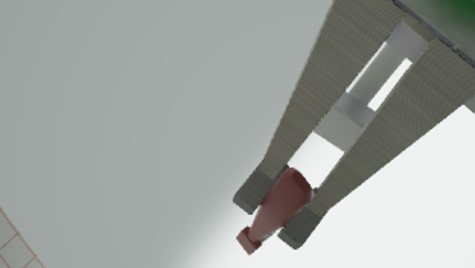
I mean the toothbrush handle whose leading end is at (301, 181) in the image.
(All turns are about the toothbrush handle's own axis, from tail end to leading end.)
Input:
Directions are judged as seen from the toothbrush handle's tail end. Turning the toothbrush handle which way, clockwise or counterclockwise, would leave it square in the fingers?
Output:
clockwise
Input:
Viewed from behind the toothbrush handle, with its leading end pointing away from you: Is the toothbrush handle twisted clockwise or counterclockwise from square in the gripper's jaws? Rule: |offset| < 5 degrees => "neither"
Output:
counterclockwise
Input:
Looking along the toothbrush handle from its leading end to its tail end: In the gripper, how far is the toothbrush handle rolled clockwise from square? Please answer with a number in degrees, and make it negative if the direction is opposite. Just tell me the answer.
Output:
15.0
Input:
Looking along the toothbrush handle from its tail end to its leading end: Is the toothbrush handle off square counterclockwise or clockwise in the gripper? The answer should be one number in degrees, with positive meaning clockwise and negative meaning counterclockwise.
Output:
-15.0
